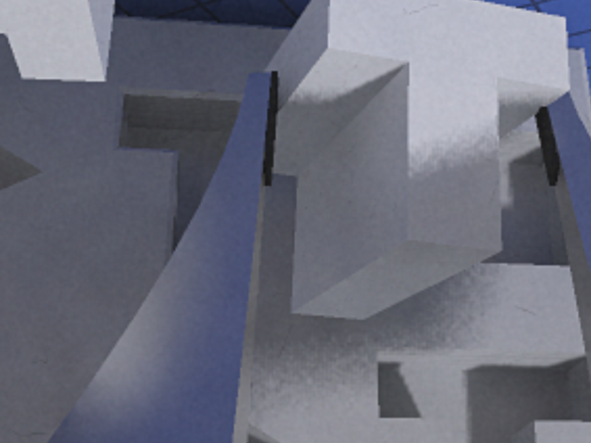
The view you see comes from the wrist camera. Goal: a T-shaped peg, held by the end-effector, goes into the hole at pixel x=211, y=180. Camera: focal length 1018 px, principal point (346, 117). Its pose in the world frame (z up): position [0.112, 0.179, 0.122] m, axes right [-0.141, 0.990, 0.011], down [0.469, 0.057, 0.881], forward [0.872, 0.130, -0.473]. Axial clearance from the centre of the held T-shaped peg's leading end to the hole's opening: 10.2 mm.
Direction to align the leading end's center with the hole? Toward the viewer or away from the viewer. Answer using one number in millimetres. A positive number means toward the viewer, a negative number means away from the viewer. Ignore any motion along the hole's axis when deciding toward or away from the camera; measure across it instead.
-7.2
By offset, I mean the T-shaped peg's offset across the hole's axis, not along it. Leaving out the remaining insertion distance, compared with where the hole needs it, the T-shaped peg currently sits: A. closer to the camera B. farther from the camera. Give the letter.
A
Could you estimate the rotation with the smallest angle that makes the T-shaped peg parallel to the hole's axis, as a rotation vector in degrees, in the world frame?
[0, -7, 11]
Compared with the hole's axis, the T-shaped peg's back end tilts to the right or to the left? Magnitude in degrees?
Right, 12°
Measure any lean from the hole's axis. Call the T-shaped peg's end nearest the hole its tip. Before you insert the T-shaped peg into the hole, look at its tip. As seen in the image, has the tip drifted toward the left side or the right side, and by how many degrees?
The left side, 12 degrees
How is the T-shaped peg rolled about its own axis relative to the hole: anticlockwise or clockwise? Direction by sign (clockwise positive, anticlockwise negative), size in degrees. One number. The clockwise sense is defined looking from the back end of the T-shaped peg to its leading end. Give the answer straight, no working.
1
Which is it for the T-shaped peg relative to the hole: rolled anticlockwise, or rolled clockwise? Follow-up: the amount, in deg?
Clockwise, 1°
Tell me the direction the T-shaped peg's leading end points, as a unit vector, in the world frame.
[0.98, -0.19, -0.12]
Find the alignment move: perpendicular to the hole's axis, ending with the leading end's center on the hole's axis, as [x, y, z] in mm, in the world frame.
[0.0, -20.8, -10.3]
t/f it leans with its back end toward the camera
true
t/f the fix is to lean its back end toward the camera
false
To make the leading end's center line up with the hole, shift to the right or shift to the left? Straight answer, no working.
Left
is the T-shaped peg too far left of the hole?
no
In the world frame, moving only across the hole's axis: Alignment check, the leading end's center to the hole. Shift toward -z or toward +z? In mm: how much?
-z, 10.3 mm
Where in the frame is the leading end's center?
(330, 215)
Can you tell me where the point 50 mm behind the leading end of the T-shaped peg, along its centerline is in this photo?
(450, 116)
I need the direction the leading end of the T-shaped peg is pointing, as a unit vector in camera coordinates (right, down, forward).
[-0.33, 0.34, 0.88]
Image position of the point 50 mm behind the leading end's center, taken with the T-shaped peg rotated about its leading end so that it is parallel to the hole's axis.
(379, 68)
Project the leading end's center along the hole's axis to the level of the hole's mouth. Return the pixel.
(323, 237)
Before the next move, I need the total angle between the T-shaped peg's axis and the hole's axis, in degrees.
13°
